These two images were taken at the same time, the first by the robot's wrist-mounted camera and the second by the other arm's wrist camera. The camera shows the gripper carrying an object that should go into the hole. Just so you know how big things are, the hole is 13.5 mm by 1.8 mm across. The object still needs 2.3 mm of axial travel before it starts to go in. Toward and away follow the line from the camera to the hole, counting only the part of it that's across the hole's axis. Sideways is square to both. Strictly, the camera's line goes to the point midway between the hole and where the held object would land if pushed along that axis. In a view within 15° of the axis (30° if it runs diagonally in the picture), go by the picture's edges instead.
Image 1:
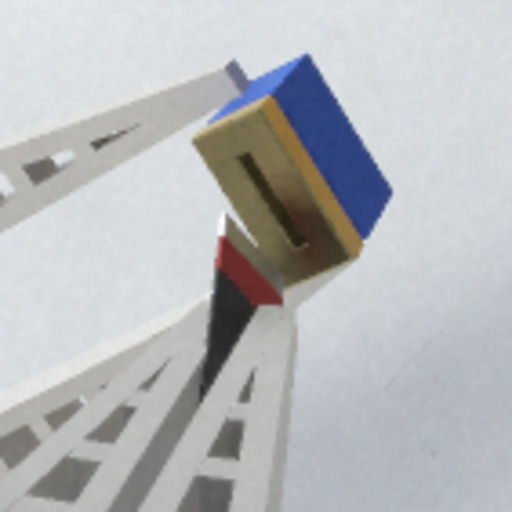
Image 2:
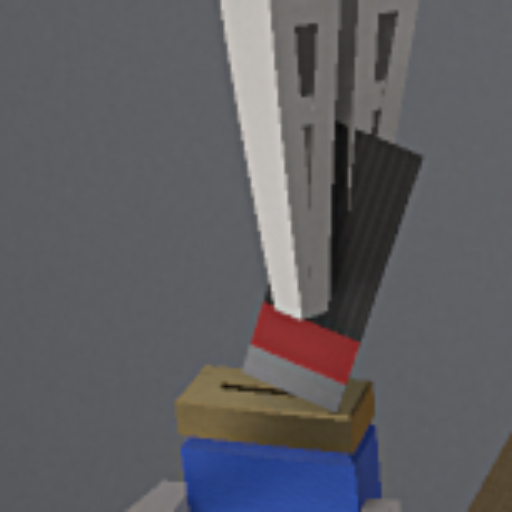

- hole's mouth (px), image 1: [271, 201]
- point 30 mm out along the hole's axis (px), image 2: [256, 160]
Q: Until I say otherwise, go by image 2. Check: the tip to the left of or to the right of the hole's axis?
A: right
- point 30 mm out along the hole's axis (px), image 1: [190, 310]
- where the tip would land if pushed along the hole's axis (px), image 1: [258, 238]
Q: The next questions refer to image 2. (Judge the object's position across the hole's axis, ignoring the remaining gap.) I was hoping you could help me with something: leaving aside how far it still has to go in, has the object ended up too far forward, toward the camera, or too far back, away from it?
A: forward
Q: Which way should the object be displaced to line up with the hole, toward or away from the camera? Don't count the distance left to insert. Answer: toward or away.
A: away
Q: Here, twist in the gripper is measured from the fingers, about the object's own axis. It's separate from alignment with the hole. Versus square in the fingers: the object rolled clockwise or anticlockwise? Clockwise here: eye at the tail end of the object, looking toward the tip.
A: anticlockwise
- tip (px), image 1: [253, 246]
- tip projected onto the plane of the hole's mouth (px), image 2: [291, 408]
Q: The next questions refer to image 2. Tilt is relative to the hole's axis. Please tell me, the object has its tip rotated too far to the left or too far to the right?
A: Too far to the left.
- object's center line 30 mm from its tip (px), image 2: [360, 171]
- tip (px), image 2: [289, 391]
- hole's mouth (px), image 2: [274, 389]
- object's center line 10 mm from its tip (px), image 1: [247, 300]
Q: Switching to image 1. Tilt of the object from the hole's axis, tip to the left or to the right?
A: left
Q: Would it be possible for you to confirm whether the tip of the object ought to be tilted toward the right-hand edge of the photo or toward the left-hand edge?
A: It ought to be tilted toward the right-hand edge.
